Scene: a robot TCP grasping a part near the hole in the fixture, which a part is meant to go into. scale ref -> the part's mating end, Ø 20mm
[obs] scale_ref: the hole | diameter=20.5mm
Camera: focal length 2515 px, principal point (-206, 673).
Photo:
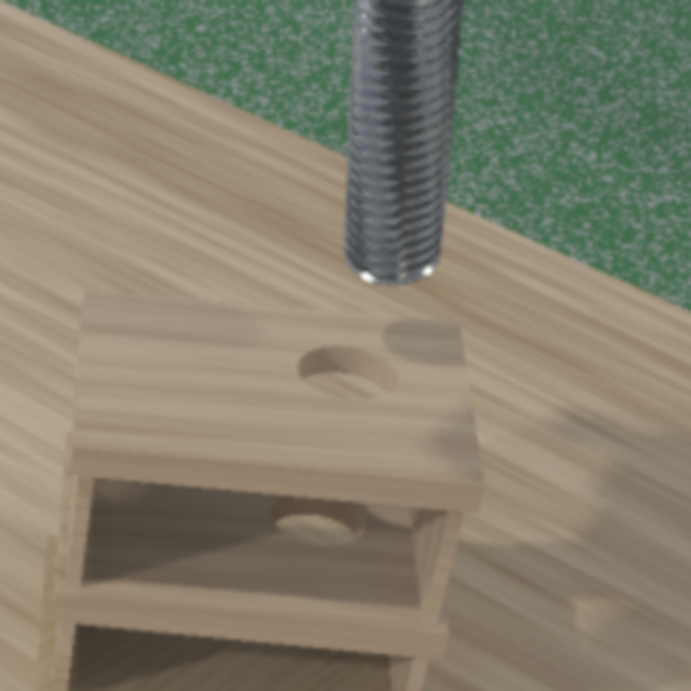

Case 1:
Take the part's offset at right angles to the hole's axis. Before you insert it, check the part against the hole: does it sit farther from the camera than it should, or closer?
Farther

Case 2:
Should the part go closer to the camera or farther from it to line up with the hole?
Closer

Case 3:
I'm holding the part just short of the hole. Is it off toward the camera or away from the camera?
It's off away from the camera.

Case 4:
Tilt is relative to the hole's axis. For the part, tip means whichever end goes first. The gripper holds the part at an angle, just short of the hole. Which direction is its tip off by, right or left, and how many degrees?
Right, 6 degrees

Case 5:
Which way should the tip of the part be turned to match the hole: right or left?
Left

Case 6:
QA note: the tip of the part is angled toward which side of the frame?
Right

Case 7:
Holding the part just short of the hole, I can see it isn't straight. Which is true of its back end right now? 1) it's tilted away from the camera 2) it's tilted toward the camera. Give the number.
2

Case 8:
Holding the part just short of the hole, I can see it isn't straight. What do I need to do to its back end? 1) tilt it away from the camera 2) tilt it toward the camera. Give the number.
1

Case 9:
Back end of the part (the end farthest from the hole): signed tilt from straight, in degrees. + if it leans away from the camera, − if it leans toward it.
-15°

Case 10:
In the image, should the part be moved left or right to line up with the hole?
Left
